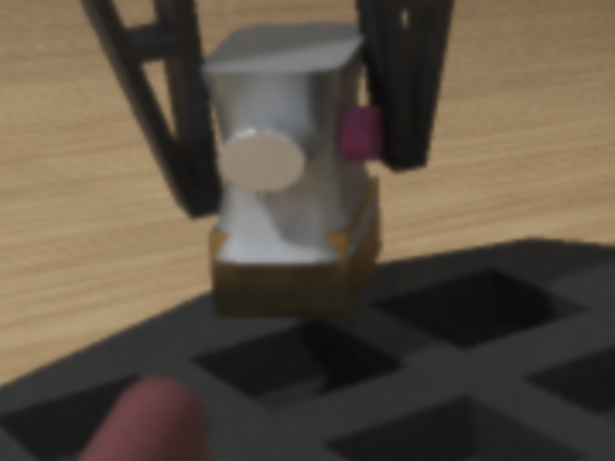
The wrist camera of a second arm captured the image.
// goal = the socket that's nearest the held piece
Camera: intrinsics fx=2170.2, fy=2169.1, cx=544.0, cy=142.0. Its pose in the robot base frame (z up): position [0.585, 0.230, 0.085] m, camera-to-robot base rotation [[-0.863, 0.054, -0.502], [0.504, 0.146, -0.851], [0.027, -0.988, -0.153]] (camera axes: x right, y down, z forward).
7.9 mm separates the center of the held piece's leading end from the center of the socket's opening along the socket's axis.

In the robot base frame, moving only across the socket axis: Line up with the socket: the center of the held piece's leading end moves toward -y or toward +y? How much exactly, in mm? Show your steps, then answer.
Move to the right ≈ -2.0 mm, along [-0.92, 0.36, 0.17]
Move further from the camera ≈ -4.3 mm, along [-0.36, -0.93, 0.07]
y: -2.0 × 0.36 + -4.3 × -0.93 = 3.3 mm
Final answer: 3.3 mm +y
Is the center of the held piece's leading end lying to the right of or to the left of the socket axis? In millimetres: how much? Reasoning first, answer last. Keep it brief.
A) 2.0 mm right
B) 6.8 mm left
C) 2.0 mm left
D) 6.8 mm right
Leading end at [301, 286], socket at [297, 362]
Gap along the axis ≈ 7.9 mm
Pushed straight in, it lands at [311, 348]
Its miss has a component of 17.0 px to the right
Scale that way ≈ 8.39 px/mm
Offset = 17.0 / 8.39 = 2.0 mm
Final answer: A
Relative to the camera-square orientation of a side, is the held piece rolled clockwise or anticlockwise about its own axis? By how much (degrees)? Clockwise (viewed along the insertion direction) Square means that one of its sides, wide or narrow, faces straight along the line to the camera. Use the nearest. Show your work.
Across its leading end, its midline runs from [239, 286] to [363, 286]
Square to the camera, that would run from [238, 290] to [364, 282]
So it's rolled about 12° clockwise
Final answer: 12 deg clockwise
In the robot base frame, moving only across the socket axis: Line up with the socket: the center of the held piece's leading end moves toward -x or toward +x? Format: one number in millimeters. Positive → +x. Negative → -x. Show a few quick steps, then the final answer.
Move to the right ≈ -2.0 mm, along [-0.92, 0.36, 0.17]
Move further from the camera ≈ -4.3 mm, along [-0.36, -0.93, 0.07]
x: -2.0 × -0.92 + -4.3 × -0.36 = 3.4 mm
Final answer: 3.4
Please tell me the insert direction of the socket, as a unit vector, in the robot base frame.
[-0.18, 0.00, -0.98]
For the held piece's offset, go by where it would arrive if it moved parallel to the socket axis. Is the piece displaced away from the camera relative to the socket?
Yes
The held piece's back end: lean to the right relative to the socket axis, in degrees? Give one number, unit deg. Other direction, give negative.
6
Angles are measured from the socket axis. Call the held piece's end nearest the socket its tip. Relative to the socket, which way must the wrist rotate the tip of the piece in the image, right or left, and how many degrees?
Right, 6 degrees
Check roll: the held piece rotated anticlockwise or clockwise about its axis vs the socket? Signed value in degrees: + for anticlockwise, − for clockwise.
-35
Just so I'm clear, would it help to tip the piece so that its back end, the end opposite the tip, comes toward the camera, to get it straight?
No
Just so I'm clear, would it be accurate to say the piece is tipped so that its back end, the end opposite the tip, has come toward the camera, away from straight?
Yes
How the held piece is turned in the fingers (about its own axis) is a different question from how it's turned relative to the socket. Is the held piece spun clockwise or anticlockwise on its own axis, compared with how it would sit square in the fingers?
Clockwise
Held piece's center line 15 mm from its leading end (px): [294, 166]
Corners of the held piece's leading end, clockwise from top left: [259, 257], [378, 257], [347, 317], [218, 317]
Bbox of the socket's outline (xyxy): [186, 318, 413, 412]
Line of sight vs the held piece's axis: 72 deg
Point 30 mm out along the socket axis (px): [256, 119]
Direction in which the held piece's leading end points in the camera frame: [0.03, 0.97, 0.26]
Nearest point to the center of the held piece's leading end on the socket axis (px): [286, 299]
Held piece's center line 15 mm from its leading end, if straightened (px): [281, 166]
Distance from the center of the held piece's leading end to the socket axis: 4.8 mm
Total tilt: 6 deg
